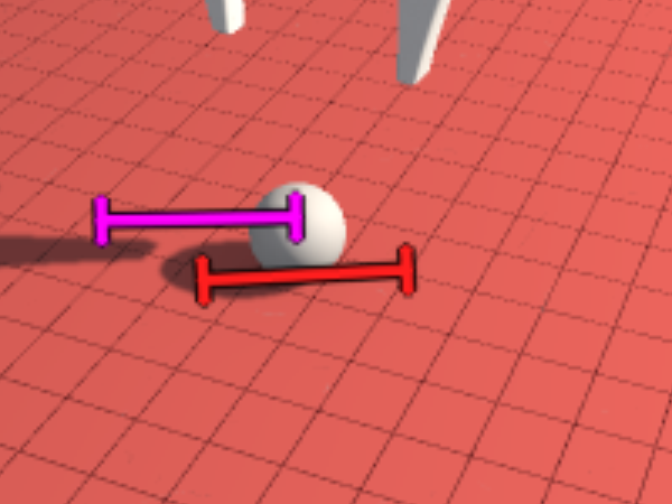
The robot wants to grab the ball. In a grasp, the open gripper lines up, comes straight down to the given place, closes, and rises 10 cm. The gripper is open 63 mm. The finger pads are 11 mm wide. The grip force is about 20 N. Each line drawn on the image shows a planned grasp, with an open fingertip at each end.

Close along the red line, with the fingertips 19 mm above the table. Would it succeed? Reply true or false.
false
